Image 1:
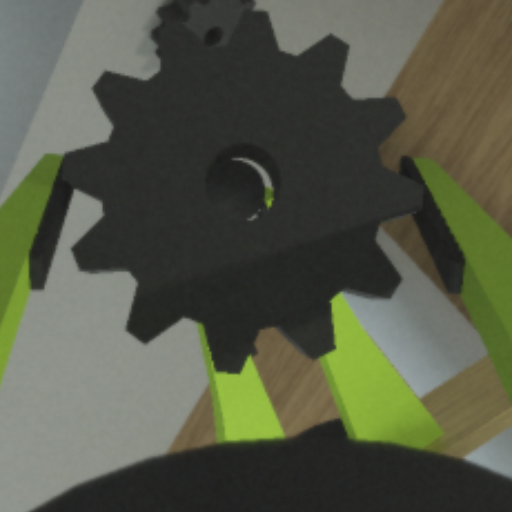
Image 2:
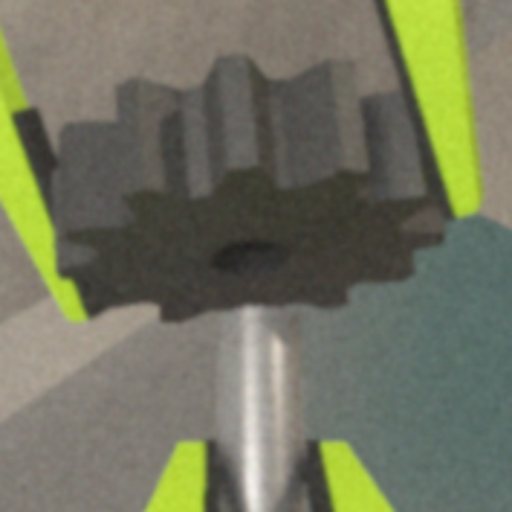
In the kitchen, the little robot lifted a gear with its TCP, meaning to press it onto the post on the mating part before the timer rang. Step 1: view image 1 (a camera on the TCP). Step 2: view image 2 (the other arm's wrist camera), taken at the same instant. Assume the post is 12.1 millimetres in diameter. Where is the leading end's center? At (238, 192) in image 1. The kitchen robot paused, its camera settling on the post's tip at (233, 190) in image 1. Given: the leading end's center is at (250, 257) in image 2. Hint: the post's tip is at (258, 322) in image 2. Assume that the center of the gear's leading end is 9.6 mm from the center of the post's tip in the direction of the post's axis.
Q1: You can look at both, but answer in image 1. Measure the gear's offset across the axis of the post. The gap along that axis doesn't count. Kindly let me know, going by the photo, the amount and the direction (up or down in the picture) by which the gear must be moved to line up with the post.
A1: Up, 2.4 mm

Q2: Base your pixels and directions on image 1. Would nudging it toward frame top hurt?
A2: No

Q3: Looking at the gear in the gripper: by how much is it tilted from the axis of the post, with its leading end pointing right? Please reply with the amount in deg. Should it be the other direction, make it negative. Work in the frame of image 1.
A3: 2

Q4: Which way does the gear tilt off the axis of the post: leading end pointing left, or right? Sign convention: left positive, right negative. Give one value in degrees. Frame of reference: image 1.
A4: -2

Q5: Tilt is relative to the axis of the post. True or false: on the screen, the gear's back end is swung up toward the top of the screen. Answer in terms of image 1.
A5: False

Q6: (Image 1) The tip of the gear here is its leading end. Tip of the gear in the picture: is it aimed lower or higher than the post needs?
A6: higher

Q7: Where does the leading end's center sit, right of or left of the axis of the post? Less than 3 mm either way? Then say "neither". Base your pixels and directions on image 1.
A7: neither

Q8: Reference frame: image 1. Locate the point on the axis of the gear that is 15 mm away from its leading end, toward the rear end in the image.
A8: (242, 182)

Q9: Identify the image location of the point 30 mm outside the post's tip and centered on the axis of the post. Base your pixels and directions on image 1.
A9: (248, 151)

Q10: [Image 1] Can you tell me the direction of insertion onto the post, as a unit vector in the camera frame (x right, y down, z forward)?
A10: [-0.06, 0.36, 0.93]

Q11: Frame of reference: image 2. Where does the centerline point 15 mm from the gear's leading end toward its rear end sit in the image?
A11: (241, 167)

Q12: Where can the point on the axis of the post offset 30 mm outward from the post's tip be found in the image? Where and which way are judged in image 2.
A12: (254, 146)

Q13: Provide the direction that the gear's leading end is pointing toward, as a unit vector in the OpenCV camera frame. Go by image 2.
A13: [0.07, 0.93, -0.37]

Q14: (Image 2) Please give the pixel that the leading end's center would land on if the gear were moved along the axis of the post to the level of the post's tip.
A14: (251, 317)

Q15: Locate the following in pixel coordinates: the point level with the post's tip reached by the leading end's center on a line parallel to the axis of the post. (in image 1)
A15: (233, 202)
